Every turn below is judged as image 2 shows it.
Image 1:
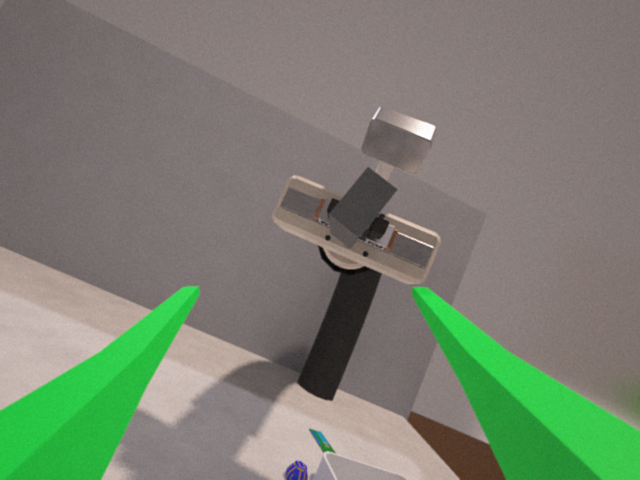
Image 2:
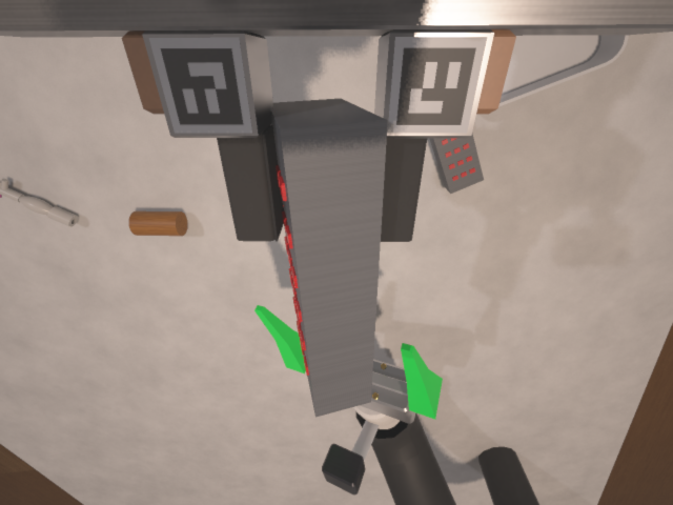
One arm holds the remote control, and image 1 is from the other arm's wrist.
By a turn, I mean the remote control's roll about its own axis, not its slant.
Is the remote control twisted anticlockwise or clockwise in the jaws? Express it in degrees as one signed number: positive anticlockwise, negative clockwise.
15

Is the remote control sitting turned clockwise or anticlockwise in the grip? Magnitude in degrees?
15 degrees anticlockwise
